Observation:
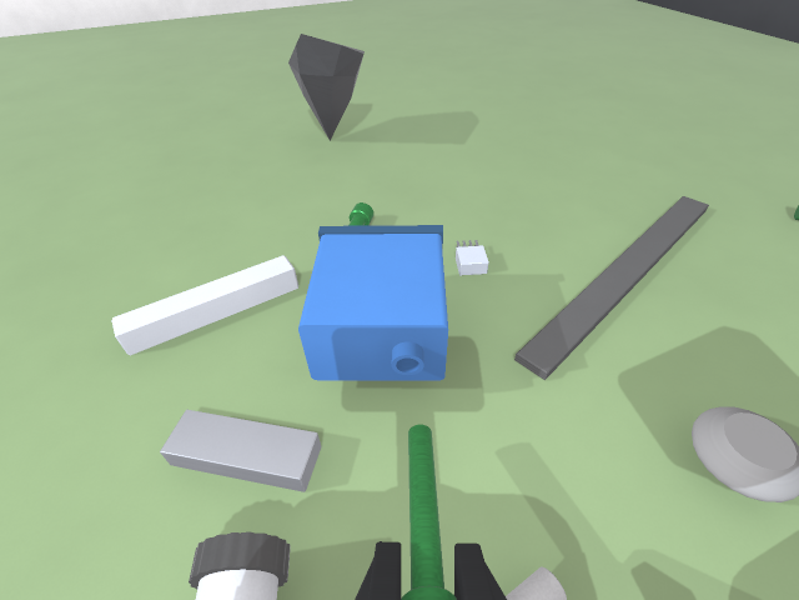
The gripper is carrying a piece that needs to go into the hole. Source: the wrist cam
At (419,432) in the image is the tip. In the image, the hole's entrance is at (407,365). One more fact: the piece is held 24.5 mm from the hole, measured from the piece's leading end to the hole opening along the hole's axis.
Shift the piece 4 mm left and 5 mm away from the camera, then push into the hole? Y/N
No. That move goes the wrong way. Tilt the piece's back end 15.8° away from the camera, pivoting on its tip. Shift the piece 4 mm left and 5 mm towards the camera. Then guide it straight in.

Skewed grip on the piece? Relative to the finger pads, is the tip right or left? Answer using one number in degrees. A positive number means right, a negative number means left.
-1.2
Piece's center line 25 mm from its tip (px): (423,496)
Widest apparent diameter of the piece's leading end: 24 px
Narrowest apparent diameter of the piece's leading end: 17 px
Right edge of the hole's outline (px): (419,365)
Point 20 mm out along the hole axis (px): (407,413)
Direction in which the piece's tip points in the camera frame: [0.00, -0.48, 0.88]
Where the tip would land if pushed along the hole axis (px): (419,373)
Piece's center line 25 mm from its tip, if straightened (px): (420,509)
